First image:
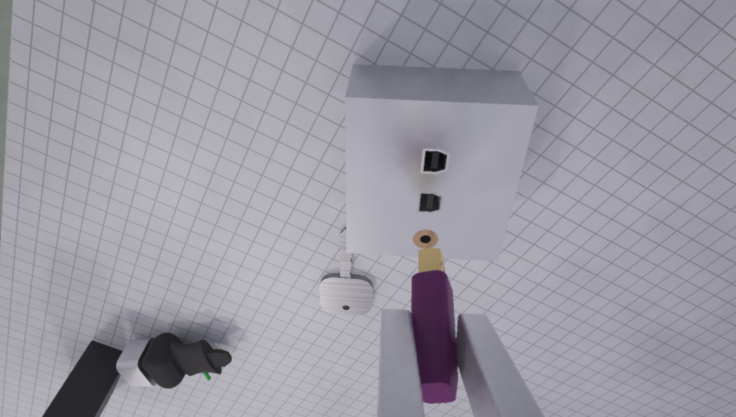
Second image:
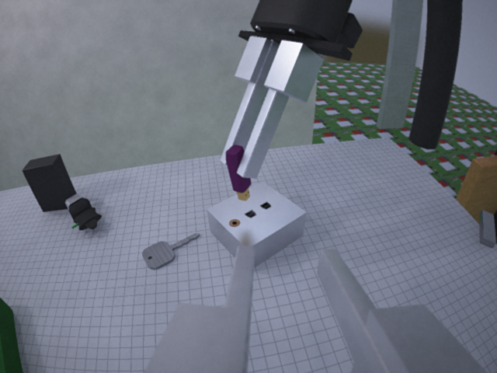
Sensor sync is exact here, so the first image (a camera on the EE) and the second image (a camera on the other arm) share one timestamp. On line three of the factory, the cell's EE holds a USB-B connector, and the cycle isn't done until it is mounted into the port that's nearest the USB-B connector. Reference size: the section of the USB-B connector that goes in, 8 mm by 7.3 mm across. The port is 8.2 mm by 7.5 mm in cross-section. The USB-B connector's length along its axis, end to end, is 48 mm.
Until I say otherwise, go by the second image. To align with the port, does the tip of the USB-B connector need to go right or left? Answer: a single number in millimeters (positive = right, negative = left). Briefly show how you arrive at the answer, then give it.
Tip at (244, 197), port at (250, 214)
Gap along the axis ≈ 22.2 mm
Pushed straight in, it lands at (245, 217)
Its miss has a component of 5.2 px left
Scale that way ≈ 1.13 px/mm
Offset = 5.2 / 1.13 = 4.6 mm
Answer: 4.6
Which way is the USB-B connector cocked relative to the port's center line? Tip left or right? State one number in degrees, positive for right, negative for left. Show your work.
Tip at (244, 197)
30 mm back along its center line: (238, 169)
If it were straight, that would be at (243, 167)
The difference has a component of 4.7 px left
At about 1.31 px/mm, that's 4.7 / 1.31 = 3.6 mm
Its rear end leans asin(3.6 / 30) = 7° that way, so its tip points right
Answer: 7
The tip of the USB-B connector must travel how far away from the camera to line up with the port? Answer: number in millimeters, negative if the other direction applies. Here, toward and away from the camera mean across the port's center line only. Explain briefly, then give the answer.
The second image: tip at (244, 197), port at (250, 214)
The first image: tip at (431, 255), port at (430, 202)
Let g be the gap along the axis, d the offset away from the second image's camera, and s the offset to the right in the second image
s ≈ -4.6 mm
In the second image it looks 14.0 mm out along the axis: 0.74 g + 0.67 d + 0.01 s = 14.0
In the first image it looks 17.8 mm out along the axis: 0.59 g - 0.57 d - 0.57 s = 17.8
Solving: g = 22.2 mm, d = -3.6 mm
Answer: 3.6
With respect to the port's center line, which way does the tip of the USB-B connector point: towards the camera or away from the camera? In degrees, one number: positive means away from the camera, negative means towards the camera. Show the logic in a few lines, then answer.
If it were straight, the USB-B connector would be seen about 51° from end-on
It's seen about 48° from end-on
Its rear end leans 51 - 48 = 3° towards the camera, so its tip points away from the camera
Answer: 3
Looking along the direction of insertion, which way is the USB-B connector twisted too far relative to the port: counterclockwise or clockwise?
counterclockwise
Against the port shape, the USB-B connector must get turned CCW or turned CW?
CW
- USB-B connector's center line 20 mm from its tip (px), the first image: (432, 305)
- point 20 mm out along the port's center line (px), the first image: (432, 237)
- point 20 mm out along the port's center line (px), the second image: (250, 196)
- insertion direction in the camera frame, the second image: [0.03, 0.80, 0.60]
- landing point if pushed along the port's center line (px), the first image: (428, 215)
